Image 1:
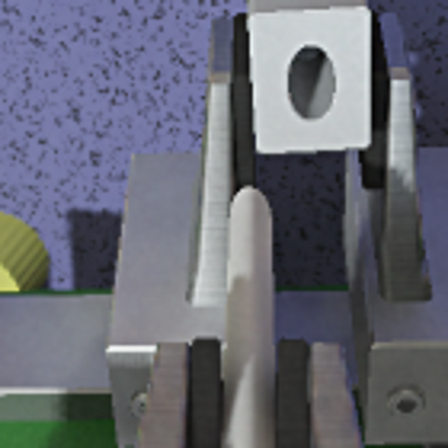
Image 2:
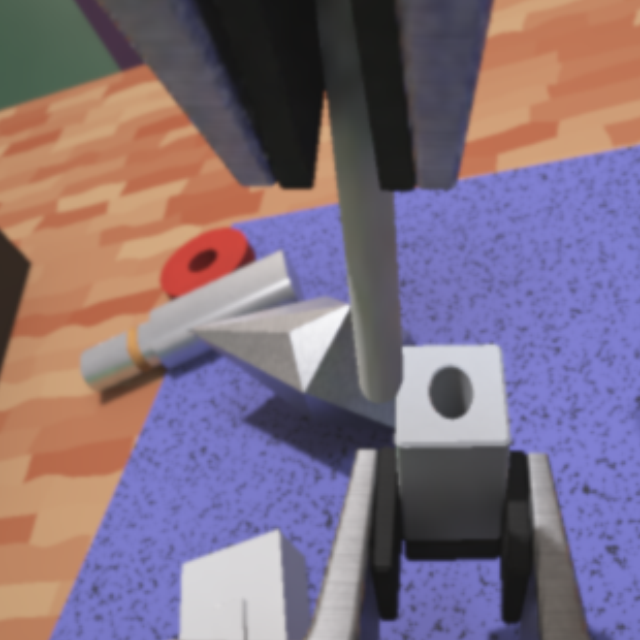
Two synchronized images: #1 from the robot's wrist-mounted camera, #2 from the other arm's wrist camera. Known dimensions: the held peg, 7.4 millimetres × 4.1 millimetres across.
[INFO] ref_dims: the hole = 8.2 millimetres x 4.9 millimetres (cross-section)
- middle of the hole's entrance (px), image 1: (311, 84)
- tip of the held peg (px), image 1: (250, 219)
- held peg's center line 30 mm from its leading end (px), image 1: (249, 410)
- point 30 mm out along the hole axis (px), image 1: (326, 232)
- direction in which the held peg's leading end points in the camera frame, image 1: [0.02, -0.54, 0.84]
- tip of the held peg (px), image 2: (381, 376)
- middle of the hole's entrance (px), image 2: (451, 390)
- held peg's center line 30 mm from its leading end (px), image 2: (353, 44)
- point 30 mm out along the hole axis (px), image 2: (453, 137)
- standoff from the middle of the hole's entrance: 11.3 mm
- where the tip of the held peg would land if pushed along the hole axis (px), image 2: (388, 454)
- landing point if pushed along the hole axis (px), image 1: (251, 166)

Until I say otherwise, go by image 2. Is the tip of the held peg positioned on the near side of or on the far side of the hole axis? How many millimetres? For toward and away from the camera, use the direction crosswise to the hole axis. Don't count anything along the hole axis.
near side, 8.8 mm

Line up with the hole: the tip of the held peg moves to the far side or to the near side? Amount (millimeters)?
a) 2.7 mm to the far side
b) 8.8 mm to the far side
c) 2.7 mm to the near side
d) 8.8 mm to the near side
b

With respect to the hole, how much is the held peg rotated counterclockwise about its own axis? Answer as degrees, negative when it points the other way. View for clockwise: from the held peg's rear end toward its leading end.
-1

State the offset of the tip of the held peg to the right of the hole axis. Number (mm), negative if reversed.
-7.0

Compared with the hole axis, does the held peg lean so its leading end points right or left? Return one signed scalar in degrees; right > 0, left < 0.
0

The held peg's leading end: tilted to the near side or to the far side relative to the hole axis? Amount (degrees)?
0 deg
